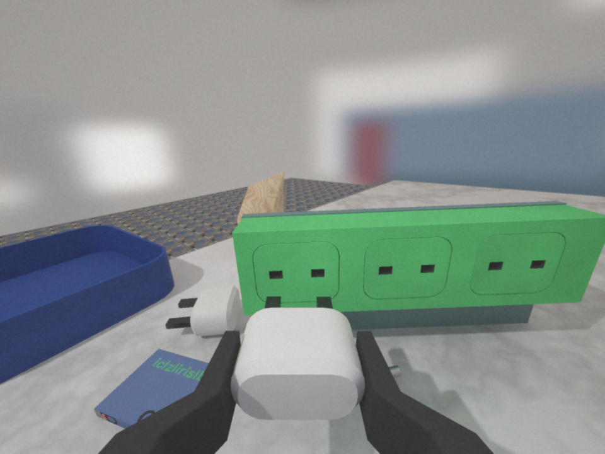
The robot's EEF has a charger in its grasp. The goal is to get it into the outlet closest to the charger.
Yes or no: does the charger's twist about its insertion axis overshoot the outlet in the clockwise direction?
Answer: Yes
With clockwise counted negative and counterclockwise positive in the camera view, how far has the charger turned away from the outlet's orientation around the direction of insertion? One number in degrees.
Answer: -3.1°
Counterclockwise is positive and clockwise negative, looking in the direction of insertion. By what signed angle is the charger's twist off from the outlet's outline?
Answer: -3.1°
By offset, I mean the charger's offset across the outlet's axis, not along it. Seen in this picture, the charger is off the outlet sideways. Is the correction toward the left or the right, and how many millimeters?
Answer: Toward the left, 1.1 mm
